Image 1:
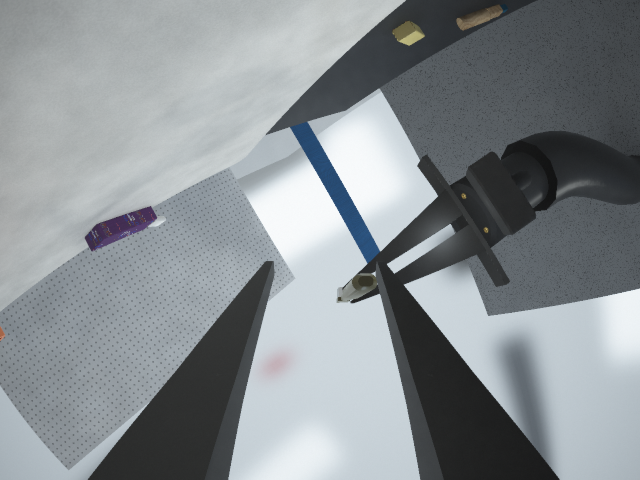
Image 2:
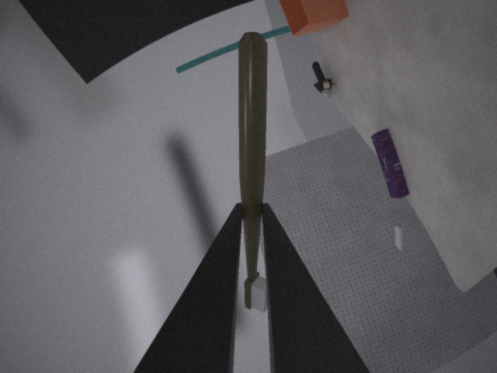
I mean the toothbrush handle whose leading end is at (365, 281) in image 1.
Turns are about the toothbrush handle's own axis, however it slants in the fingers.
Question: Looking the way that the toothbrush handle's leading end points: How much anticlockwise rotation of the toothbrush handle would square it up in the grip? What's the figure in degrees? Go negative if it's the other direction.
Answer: -29
